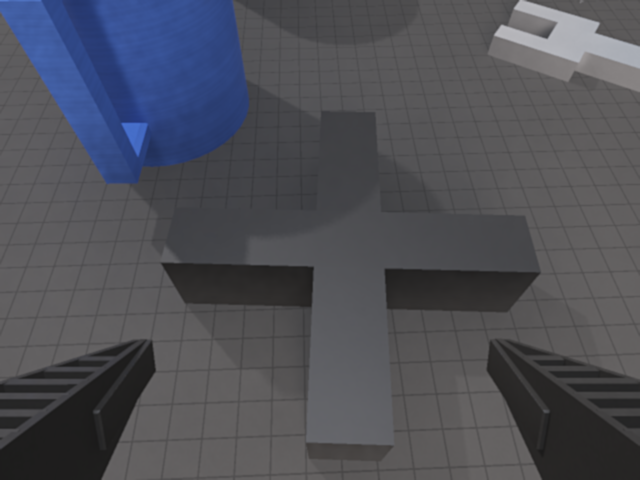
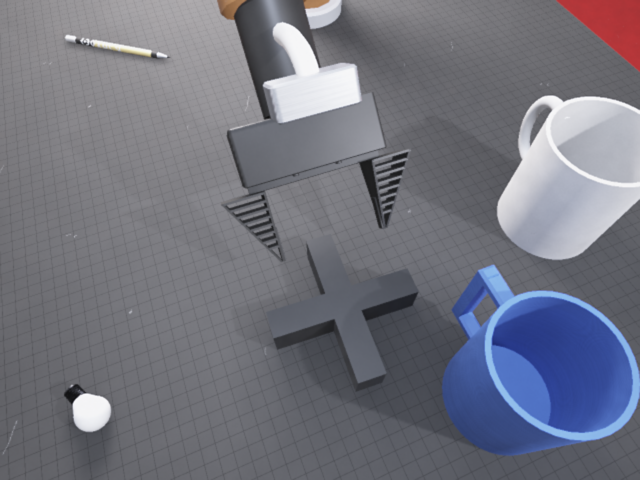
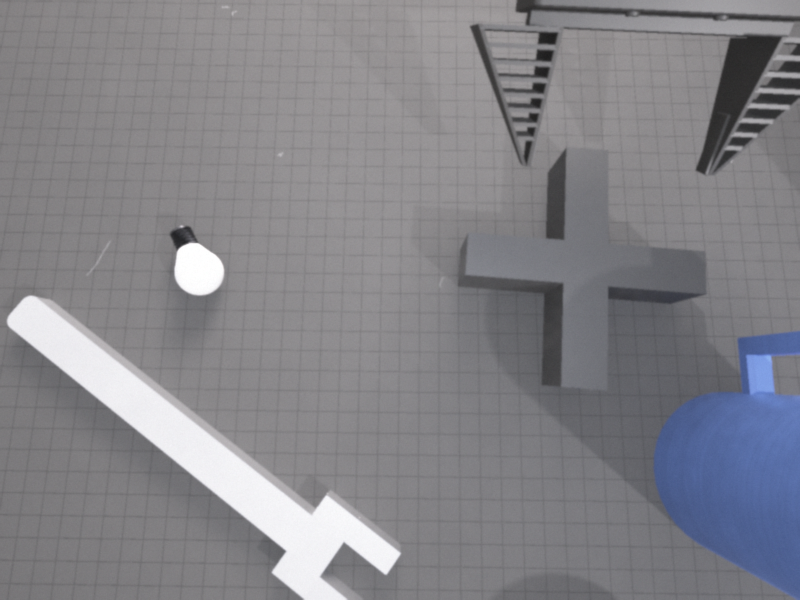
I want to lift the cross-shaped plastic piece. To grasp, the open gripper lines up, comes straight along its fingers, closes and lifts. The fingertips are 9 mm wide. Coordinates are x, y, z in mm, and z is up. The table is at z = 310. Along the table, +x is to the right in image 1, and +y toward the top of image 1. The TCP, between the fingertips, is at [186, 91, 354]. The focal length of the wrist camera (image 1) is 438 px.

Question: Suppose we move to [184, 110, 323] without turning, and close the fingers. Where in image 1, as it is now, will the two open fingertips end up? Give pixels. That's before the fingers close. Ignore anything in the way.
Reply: [192, 328] and [441, 327]

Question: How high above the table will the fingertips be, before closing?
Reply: 13 mm

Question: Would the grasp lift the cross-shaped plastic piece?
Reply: Yes
